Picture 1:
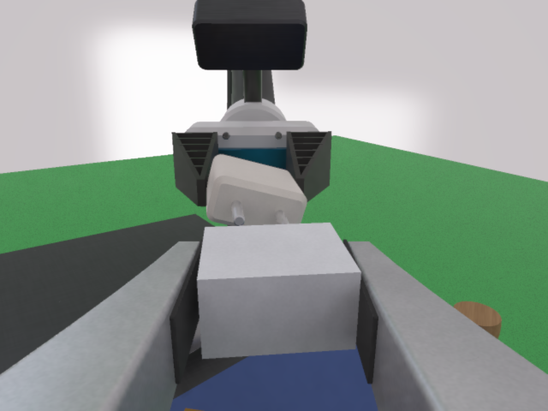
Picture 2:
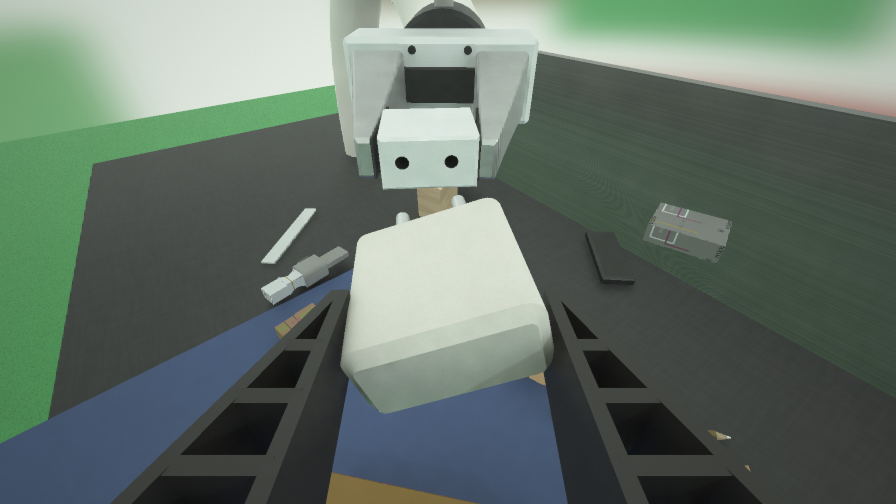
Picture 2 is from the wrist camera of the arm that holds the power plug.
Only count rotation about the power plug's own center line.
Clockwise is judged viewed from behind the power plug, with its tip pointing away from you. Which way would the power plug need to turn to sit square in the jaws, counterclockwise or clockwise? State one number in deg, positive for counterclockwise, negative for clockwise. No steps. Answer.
-16
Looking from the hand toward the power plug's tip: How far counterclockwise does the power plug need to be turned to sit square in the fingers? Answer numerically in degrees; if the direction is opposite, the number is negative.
-16
